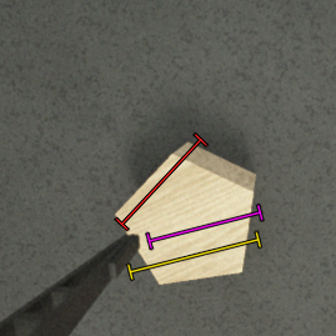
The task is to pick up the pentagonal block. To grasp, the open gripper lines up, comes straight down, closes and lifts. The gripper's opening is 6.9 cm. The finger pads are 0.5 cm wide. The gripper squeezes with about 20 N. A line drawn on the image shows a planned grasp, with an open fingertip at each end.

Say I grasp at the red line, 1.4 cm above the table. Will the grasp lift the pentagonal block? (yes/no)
yes
